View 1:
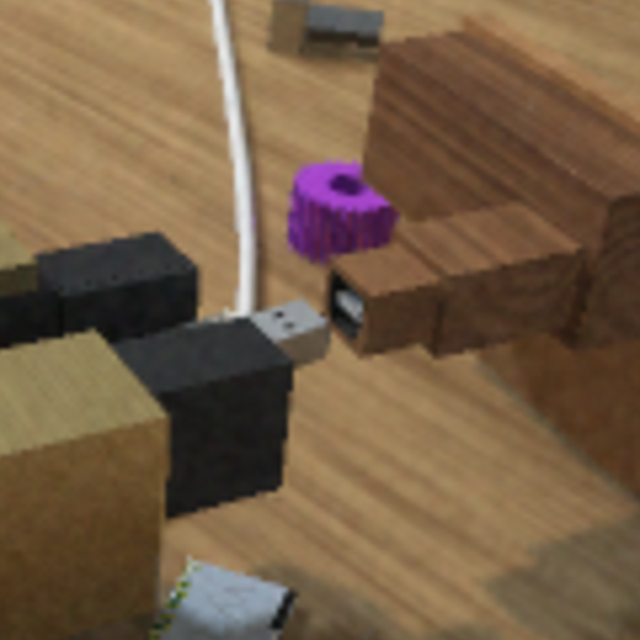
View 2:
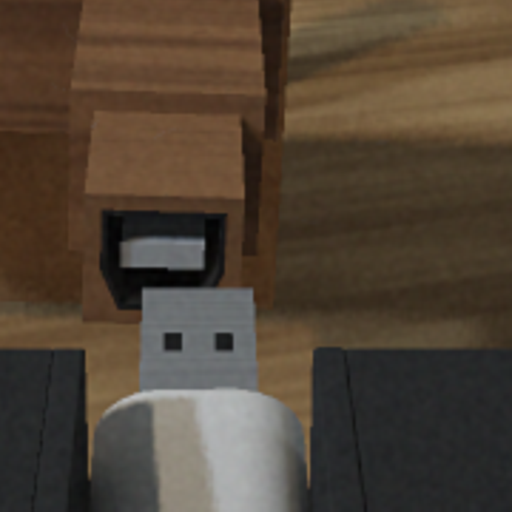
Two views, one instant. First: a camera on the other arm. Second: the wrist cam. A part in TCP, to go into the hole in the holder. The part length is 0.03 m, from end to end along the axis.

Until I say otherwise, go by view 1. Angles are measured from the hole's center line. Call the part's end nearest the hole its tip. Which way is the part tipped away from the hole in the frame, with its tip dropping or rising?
rising
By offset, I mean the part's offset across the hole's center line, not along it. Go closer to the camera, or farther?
Farther.
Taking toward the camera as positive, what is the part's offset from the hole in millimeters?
2 mm
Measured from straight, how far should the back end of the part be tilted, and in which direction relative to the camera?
4°, toward the camera
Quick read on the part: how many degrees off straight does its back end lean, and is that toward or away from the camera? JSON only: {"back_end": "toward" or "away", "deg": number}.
{"back_end": "away", "deg": 4}
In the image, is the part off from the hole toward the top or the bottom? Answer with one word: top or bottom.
bottom
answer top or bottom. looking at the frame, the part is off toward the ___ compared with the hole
bottom
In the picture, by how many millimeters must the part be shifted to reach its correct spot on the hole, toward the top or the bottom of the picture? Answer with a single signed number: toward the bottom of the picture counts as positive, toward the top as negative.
-2 mm
